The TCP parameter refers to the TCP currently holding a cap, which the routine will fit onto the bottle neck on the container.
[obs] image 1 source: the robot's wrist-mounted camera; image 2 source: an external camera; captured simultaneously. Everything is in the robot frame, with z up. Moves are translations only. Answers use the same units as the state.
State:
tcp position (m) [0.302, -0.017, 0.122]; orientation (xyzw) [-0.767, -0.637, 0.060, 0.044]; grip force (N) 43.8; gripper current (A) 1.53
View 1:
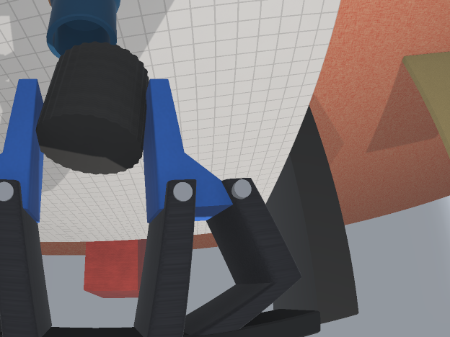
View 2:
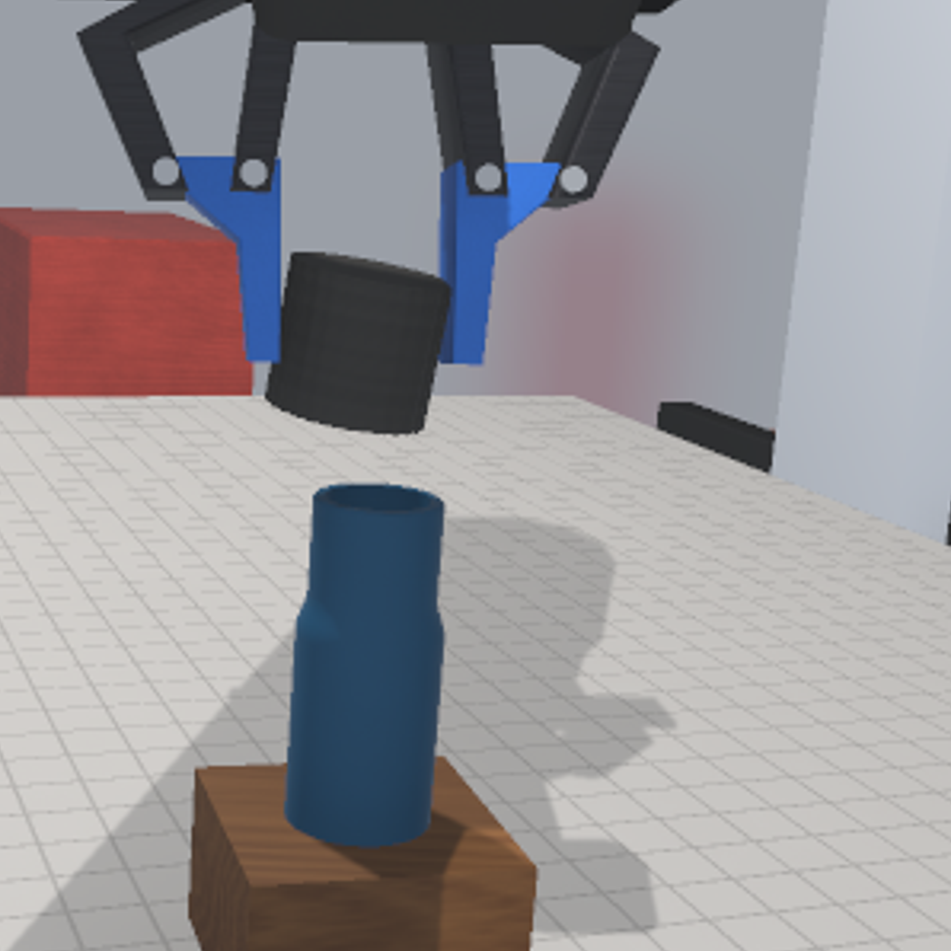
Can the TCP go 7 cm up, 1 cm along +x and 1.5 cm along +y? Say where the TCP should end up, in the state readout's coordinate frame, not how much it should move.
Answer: [0.312, -0.002, 0.192]

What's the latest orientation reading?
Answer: [-0.767, -0.637, 0.060, 0.044]
